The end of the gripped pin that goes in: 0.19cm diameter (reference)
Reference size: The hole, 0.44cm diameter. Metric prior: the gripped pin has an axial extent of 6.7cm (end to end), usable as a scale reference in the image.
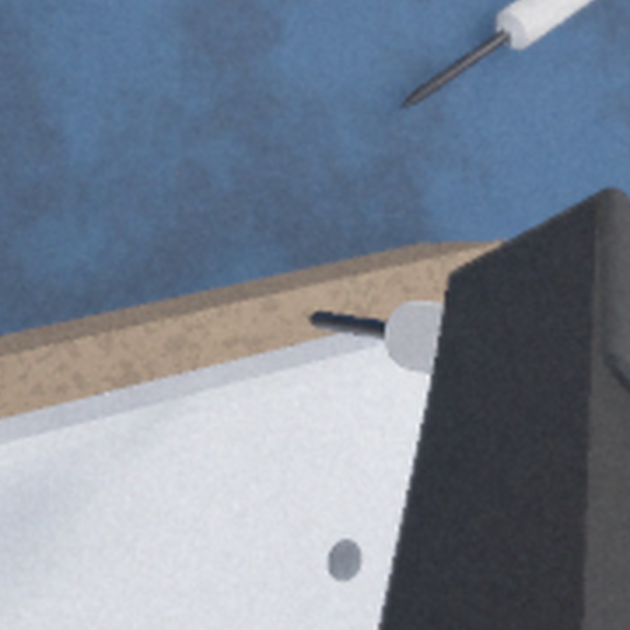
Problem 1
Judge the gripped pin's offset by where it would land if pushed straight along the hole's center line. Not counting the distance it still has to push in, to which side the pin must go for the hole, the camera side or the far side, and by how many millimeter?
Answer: To the far side, 12.9 mm.
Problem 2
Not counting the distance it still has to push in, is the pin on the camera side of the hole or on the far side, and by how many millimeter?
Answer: On the camera side, 12.9 mm.
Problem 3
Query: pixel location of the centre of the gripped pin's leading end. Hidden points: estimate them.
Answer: (308, 318)
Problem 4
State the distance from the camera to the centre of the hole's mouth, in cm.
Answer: 18.7 cm
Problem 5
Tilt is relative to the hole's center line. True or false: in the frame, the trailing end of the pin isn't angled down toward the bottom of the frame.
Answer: False
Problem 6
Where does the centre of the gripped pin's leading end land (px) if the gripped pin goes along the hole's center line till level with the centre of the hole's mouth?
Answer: (278, 317)
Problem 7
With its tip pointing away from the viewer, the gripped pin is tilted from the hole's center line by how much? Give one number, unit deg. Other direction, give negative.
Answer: +5
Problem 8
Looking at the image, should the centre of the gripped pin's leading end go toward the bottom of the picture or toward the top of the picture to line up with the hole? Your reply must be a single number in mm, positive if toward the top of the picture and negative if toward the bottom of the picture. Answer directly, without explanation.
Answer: -23.6
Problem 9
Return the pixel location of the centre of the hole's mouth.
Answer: (344, 560)
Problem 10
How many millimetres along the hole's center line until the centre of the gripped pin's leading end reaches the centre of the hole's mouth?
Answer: 6.0 mm
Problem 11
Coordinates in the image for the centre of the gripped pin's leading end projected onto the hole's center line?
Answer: (375, 568)
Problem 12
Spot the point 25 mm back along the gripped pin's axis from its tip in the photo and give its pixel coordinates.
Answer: (427, 337)
